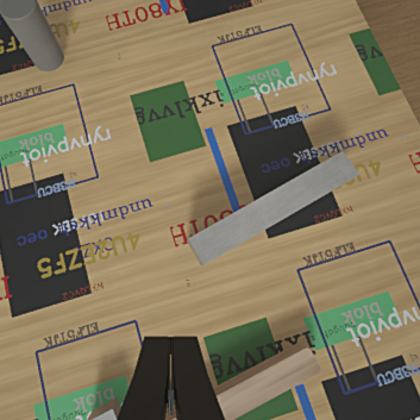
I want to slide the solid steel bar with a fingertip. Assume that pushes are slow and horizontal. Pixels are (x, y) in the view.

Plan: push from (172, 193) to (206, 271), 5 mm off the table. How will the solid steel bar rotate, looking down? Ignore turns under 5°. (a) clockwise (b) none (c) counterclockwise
c
